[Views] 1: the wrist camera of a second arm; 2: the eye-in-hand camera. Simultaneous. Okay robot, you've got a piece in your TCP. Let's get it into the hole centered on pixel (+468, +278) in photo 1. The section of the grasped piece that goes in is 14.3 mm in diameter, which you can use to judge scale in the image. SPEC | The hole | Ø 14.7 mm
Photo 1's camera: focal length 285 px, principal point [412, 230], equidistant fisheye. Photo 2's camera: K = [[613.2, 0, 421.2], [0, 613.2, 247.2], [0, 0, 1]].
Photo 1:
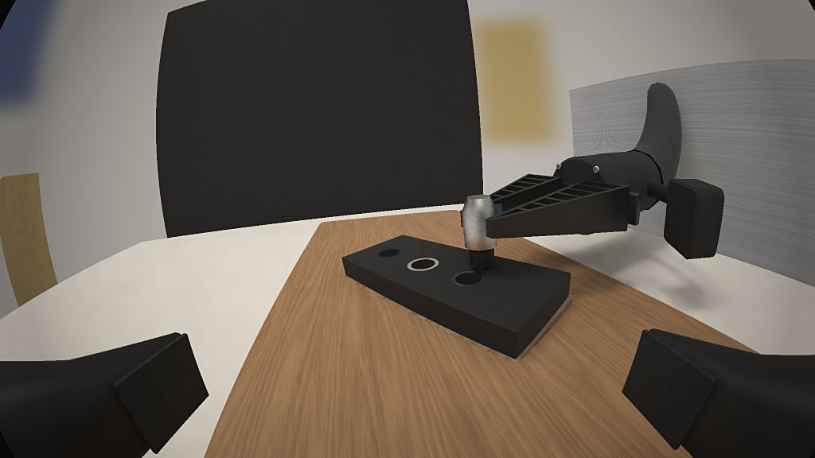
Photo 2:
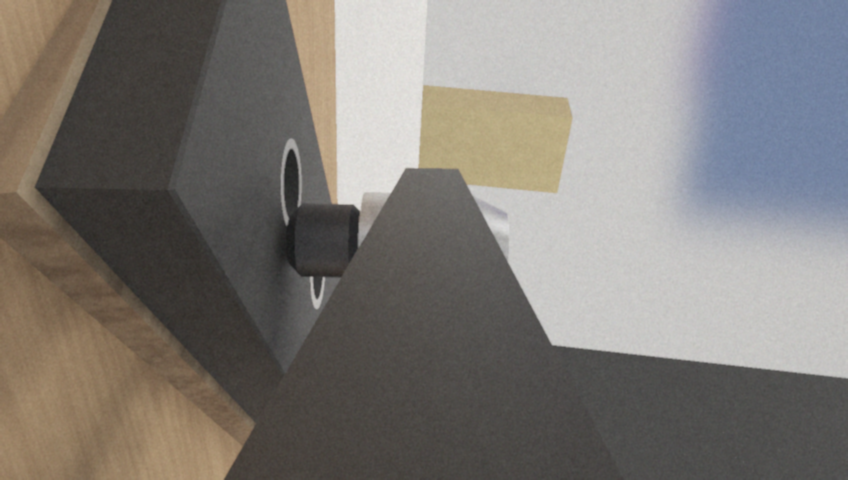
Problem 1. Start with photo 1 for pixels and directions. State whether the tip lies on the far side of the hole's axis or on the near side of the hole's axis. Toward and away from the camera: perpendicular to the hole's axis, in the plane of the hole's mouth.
Far side
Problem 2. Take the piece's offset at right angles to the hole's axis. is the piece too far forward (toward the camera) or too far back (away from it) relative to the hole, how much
too far back, 10.2 mm
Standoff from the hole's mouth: 1.8 mm
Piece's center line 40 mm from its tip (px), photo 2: [499, 243]
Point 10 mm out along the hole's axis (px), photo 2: [340, 185]
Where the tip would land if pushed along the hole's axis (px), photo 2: [282, 239]
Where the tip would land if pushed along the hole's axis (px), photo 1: [482, 269]
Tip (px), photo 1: [482, 266]
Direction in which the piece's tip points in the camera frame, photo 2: [-1.00, -0.02, 0.01]
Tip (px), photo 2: [291, 239]
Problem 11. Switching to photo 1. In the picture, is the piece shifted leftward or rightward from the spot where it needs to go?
It's shifted rightward.
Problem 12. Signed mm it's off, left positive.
-8.2 mm
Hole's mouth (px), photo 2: [291, 184]
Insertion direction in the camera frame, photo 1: [0.13, 0.95, 0.28]
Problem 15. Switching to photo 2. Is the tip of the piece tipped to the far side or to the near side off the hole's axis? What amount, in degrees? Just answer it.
0°
